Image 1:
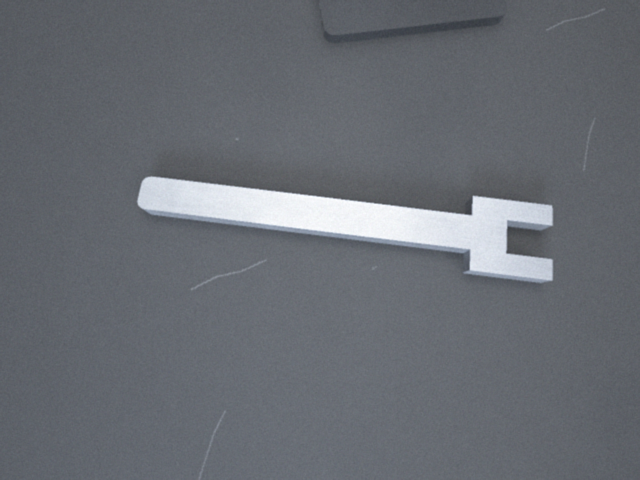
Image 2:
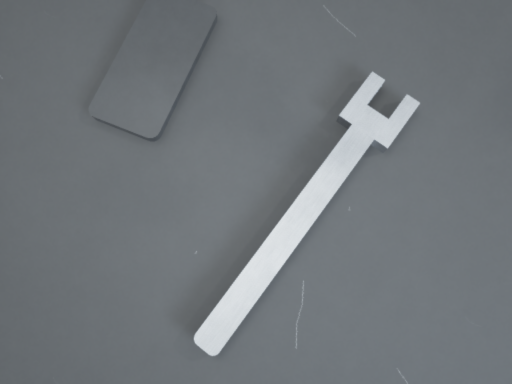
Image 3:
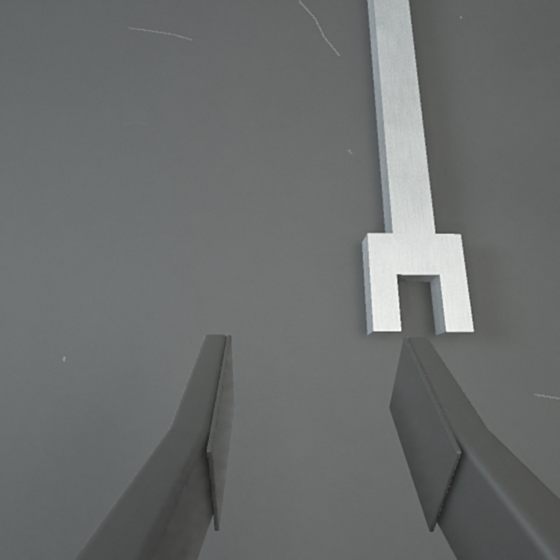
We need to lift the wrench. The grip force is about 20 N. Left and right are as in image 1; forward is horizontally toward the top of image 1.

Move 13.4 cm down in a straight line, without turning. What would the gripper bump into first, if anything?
The table
